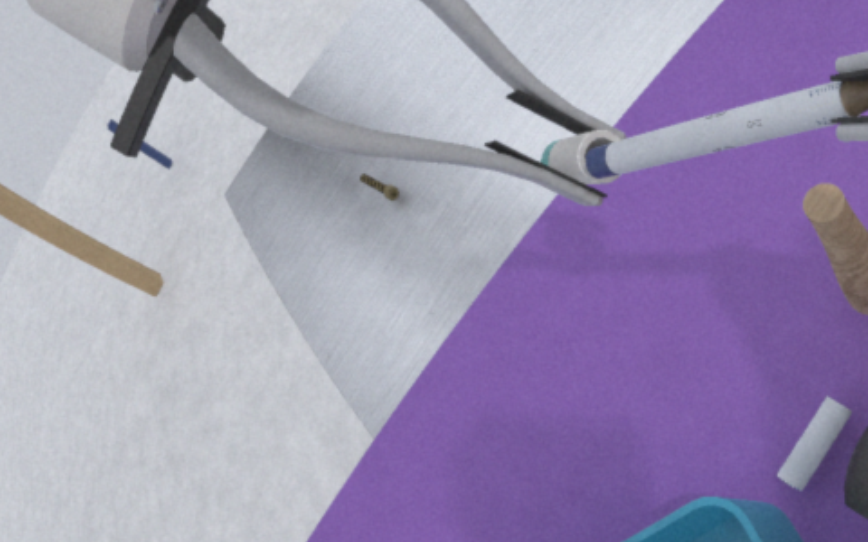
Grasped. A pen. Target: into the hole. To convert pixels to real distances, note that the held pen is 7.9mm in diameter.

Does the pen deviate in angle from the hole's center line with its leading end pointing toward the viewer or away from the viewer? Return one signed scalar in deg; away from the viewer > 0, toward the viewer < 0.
-20
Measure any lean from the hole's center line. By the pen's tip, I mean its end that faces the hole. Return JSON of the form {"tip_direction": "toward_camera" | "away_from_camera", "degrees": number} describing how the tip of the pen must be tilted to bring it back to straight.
{"tip_direction": "away_from_camera", "degrees": 20}
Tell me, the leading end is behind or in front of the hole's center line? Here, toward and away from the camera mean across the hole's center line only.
In front
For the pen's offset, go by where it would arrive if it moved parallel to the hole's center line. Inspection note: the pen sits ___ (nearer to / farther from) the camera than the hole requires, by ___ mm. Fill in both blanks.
Nearer to, 3 mm
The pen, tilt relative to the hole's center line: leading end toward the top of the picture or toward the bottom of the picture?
Down
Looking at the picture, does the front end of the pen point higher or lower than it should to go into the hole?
lower
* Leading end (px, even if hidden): [595, 163]
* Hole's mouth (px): [603, 156]
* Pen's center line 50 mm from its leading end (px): [747, 124]
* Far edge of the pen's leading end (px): [604, 163]
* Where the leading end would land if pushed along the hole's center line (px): [591, 164]
